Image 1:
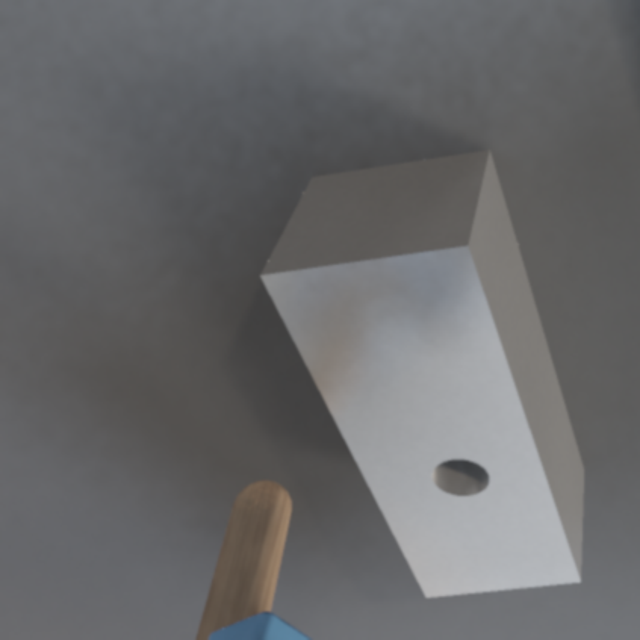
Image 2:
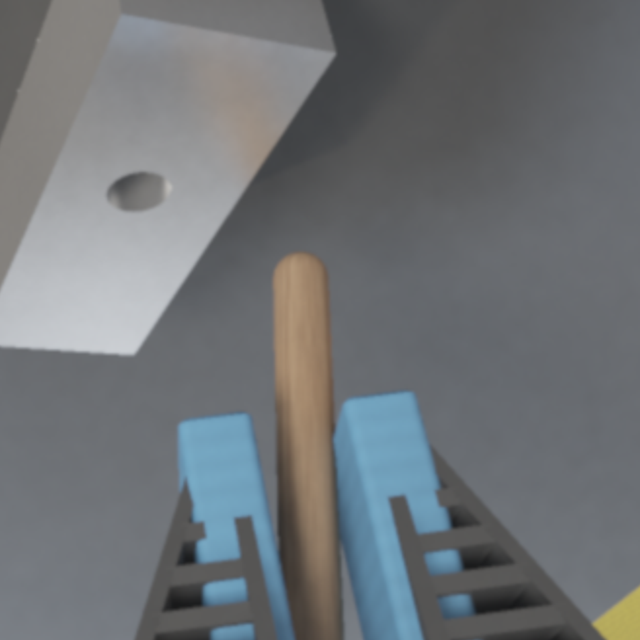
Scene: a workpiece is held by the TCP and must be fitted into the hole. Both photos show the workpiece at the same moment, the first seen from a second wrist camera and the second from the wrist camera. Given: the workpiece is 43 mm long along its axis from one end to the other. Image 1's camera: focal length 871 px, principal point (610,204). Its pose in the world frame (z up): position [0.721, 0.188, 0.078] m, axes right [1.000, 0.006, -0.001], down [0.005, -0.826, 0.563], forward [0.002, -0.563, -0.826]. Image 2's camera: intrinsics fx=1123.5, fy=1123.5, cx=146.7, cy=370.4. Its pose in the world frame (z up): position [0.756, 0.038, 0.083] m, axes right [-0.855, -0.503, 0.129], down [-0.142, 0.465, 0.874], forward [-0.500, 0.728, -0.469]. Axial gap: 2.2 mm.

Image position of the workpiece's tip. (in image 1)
(267,488)
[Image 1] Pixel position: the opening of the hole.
(461,478)
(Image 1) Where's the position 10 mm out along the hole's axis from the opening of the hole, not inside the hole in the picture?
(446,561)
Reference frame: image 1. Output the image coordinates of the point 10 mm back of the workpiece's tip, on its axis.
(247,568)
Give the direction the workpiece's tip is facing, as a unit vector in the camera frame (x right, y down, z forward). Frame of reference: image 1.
[-0.15, -0.49, 0.86]
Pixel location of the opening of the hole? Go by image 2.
(138,192)
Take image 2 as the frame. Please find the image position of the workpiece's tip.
(300,256)
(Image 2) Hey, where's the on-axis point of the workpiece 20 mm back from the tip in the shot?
(305,427)
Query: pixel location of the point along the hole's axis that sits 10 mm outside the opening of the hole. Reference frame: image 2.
(152,278)
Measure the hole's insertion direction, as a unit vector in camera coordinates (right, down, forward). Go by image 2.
[-0.13, -0.87, 0.47]
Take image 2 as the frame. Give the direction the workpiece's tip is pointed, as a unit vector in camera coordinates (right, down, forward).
[0.04, -0.88, 0.48]
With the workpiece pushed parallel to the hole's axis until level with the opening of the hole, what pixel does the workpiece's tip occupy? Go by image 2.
(296,239)
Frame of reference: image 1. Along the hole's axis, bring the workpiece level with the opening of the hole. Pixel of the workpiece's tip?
(273,471)
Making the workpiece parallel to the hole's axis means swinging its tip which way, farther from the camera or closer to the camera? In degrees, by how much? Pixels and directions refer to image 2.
2.3° closer
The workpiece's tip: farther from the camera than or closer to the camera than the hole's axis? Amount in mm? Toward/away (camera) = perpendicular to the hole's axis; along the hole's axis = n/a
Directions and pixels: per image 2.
14 mm farther
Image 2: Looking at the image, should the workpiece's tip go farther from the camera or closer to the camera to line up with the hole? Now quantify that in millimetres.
14 mm closer
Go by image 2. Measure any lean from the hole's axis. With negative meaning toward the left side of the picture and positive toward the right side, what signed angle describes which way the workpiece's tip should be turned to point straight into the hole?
-9.5°
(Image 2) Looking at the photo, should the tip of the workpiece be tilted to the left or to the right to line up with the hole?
To the left.
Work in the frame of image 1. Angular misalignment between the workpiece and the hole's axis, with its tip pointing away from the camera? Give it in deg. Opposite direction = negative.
7.0
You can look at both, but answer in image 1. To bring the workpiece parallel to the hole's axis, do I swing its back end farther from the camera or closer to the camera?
Farther
